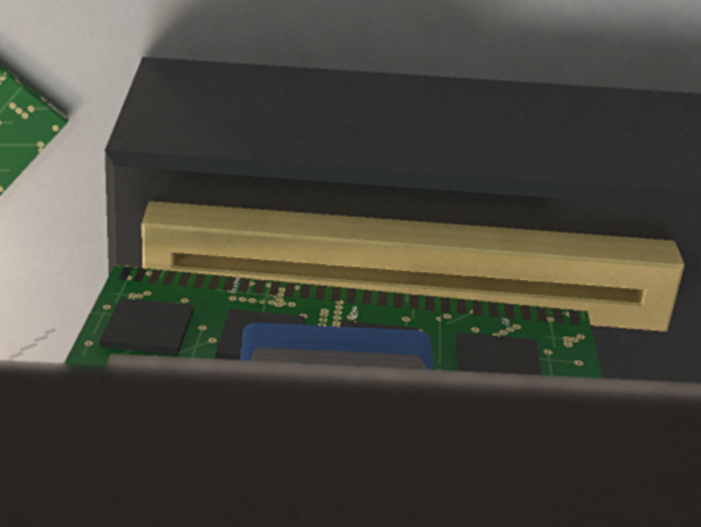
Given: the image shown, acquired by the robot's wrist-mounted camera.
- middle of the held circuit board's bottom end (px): [343, 291]
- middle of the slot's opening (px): [404, 278]
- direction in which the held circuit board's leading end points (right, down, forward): [0.17, -0.41, 0.89]
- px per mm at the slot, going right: 7.6
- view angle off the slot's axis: 34°
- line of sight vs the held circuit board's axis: 30°
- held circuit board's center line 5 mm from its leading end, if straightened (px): [343, 314]
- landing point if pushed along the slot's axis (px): [344, 274]
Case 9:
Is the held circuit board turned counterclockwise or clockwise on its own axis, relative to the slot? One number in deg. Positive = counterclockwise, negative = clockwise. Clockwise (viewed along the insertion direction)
1
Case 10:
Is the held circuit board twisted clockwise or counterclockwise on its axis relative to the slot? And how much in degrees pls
counterclockwise, 1°
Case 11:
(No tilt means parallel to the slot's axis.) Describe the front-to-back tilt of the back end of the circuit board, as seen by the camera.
Leaning toward the camera
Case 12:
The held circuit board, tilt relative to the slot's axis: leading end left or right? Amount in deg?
right, 3°
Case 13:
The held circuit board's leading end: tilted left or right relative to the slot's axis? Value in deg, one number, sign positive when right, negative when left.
3
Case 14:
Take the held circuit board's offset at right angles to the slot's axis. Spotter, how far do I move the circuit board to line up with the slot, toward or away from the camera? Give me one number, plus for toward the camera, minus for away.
-1 mm
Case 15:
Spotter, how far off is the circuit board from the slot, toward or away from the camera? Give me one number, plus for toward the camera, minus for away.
+1 mm
